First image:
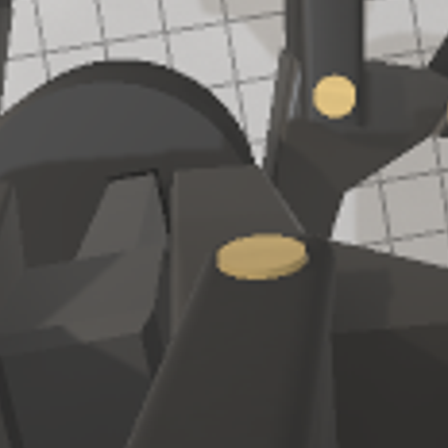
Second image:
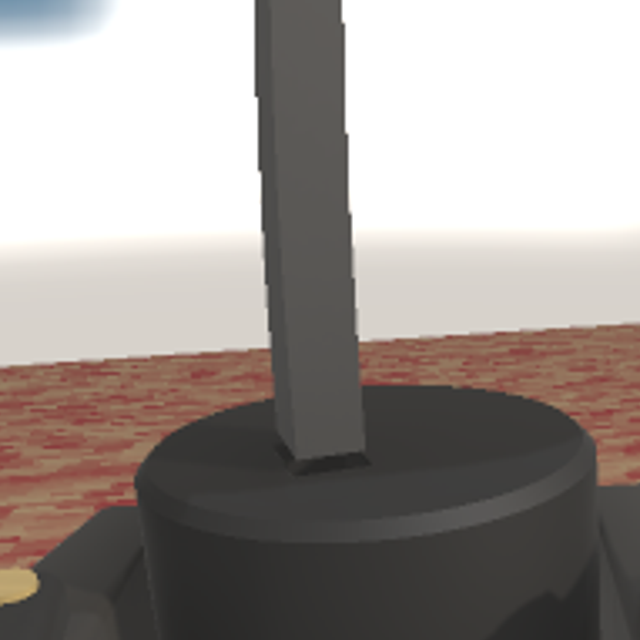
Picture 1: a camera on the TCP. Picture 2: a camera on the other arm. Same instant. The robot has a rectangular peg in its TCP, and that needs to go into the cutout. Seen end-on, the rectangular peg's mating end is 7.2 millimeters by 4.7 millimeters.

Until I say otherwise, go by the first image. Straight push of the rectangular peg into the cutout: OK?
Yes. It's lined up and straight, so push it straight in.
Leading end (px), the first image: (139,211)
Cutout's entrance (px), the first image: (140,209)
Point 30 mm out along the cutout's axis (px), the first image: (124,270)
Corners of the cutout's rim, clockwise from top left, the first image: (108,179), (157,169), (172,239), (123,248)
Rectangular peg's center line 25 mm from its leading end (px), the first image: (125,261)
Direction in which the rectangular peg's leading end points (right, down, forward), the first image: [-0.13, -0.04, 0.99]
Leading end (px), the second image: (319,440)
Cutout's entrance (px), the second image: (319,454)
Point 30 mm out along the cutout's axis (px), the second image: (294,14)
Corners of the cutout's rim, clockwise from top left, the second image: (273,444), (342,434), (369,464), (294,476)
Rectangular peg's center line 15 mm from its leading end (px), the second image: (304,224)
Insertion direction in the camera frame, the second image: [0.01, 0.97, 0.23]
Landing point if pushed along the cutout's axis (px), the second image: (321,454)
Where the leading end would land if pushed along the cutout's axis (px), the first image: (139,209)
